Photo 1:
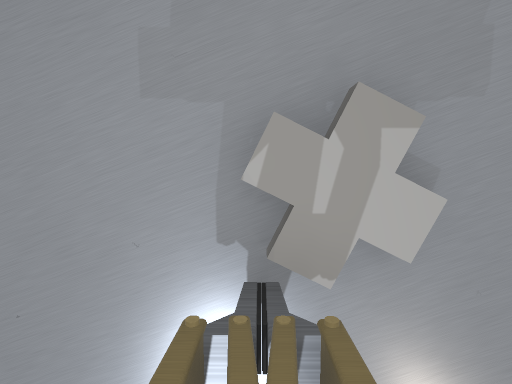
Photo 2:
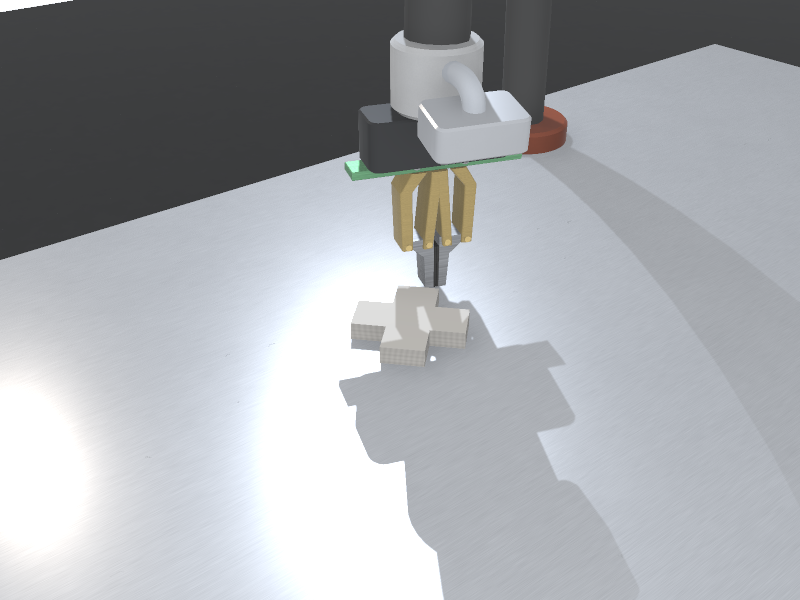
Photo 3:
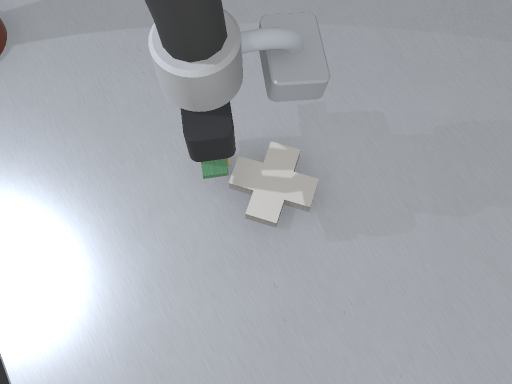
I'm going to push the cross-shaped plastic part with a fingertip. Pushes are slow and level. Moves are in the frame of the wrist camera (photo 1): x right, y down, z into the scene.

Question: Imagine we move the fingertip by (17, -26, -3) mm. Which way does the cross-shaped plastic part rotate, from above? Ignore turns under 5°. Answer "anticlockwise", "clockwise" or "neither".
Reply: neither
